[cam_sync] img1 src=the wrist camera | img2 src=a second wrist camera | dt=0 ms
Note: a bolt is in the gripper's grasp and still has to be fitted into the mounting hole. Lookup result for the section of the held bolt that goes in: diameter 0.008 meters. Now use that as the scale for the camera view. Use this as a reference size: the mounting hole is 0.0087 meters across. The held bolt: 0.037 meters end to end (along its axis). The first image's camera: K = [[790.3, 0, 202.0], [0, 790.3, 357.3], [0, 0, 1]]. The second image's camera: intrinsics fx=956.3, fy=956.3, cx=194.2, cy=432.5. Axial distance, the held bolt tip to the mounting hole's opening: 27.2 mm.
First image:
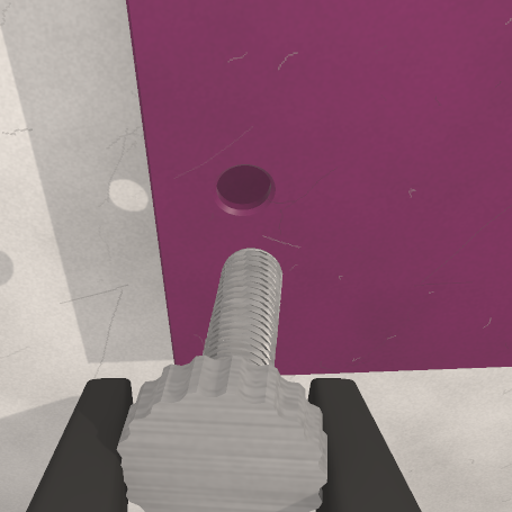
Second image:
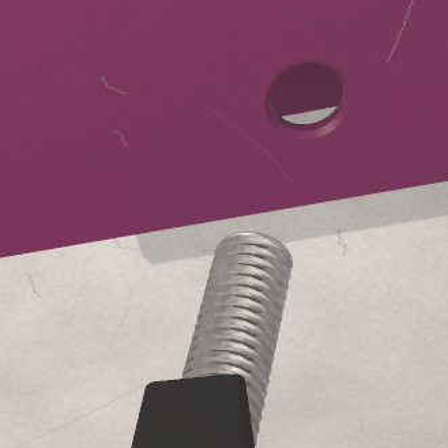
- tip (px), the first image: (252, 274)
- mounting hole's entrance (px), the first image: (243, 190)
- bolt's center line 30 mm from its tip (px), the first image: (228, 424)
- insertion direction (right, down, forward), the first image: [0.00, -0.75, 0.66]
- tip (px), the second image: (254, 257)
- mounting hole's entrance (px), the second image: (307, 101)
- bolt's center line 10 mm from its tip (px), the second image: (235, 337)
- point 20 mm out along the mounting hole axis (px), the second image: (323, 203)
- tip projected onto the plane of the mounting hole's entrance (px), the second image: (244, 110)
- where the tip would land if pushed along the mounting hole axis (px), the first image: (244, 151)
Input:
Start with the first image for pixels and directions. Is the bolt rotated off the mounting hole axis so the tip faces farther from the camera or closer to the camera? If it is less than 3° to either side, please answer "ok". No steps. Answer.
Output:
farther
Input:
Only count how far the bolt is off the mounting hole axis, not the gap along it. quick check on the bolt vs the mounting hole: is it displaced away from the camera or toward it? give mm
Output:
toward the camera, 7.4 mm
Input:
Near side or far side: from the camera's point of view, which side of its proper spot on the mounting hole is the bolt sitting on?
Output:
Near side
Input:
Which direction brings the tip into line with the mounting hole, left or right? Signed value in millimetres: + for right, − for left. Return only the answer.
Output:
-0.5
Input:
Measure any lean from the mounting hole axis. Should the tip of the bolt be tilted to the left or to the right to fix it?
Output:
The tip should be tilted to the left.
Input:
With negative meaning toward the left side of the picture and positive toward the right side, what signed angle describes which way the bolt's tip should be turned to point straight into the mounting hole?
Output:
-6°
